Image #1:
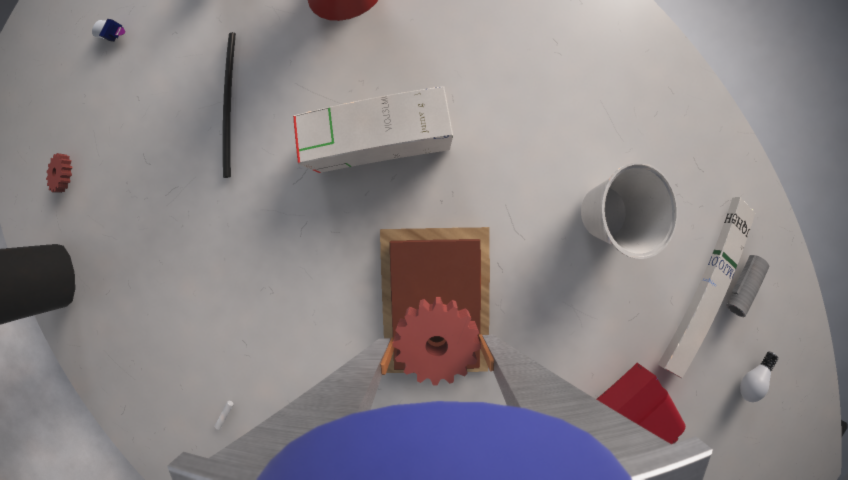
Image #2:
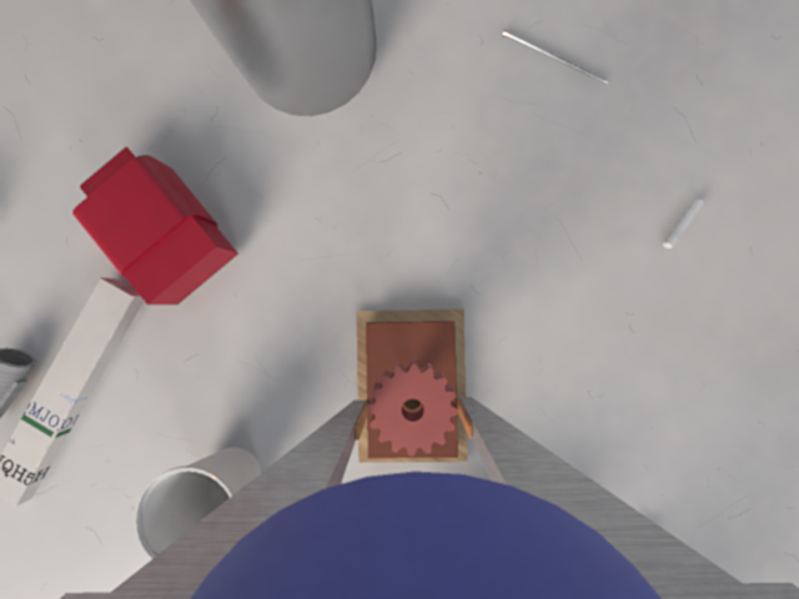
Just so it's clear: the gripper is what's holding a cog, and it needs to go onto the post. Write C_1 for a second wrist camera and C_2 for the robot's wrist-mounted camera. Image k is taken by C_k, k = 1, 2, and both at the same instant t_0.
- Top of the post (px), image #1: (436,333)
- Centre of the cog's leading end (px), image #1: (436,336)
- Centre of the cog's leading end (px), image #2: (412,401)
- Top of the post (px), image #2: (412,400)
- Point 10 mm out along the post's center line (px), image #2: (412,406)
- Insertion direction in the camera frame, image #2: [0.03, 0.02, 1.00]
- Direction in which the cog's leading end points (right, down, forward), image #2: [0.02, 0.02, 1.00]
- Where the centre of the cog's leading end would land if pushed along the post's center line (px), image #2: (412,399)
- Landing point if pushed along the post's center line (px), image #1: (436,334)
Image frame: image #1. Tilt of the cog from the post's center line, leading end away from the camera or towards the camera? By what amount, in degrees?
0°
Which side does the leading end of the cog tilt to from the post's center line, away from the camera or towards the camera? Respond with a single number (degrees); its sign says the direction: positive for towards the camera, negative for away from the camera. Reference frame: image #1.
0
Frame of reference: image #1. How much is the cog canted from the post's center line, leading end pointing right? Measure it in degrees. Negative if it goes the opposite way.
0
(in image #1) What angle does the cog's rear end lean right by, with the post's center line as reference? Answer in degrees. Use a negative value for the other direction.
0
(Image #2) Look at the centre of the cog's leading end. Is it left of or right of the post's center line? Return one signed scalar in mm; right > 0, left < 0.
0
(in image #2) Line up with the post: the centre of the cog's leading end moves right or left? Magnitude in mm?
0 mm
